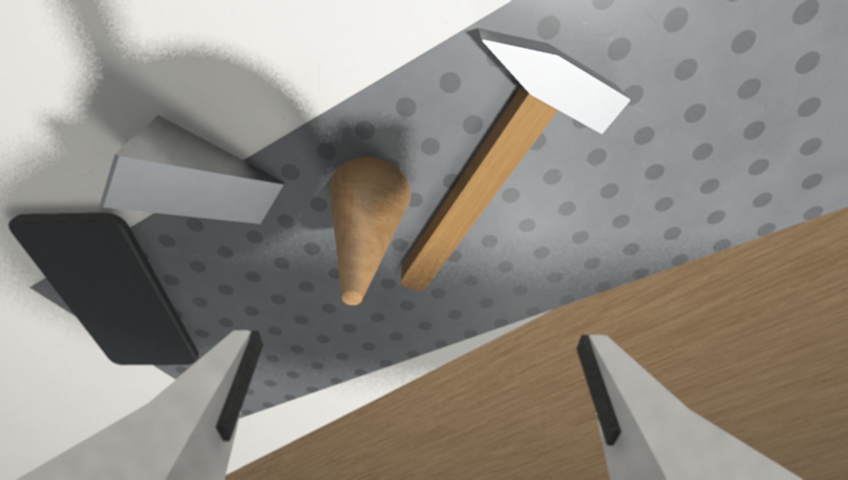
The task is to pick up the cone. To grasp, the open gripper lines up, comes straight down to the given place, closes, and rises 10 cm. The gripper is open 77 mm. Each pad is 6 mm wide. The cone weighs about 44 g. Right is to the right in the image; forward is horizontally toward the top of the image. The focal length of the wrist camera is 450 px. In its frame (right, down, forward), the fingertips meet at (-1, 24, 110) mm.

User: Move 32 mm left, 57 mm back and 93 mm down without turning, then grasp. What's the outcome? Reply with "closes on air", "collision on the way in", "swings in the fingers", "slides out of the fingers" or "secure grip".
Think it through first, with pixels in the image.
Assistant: Open fingertips: (276, 258) and (435, 260)
Their height above the table: 72 mm
Way in: clear.
The fingers overlap it by 10 mm from their tips.
They meet a corner or a slope.
That's too steep for friction to hold.
Answer: slides out of the fingers

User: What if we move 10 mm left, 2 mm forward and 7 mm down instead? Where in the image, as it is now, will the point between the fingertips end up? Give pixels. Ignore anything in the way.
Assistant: (381, 311)

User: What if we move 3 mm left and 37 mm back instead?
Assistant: (410, 418)

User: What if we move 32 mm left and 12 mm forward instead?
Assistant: (279, 306)

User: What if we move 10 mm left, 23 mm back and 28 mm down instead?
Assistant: (391, 314)

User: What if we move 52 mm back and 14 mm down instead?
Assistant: (421, 401)

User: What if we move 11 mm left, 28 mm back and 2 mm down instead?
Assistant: (382, 396)

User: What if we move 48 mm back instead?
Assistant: (421, 437)

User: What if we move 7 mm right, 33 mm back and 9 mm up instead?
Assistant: (445, 441)
